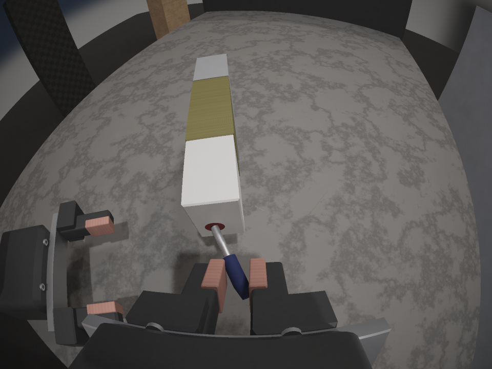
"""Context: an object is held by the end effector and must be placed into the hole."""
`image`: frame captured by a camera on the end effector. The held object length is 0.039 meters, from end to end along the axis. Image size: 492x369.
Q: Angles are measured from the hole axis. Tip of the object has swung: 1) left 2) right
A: 1
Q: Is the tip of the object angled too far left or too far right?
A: Too far left
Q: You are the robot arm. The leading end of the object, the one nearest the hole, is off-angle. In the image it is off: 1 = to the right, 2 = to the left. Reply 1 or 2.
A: 2
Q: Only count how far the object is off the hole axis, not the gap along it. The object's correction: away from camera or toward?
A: Away from the camera.
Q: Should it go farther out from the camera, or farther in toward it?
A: Farther out from the camera, 2.2 mm.
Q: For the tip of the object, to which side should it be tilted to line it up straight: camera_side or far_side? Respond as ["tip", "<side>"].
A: ["tip", "camera_side"]
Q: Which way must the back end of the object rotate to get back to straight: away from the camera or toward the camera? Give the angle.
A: Away from the camera, 3°
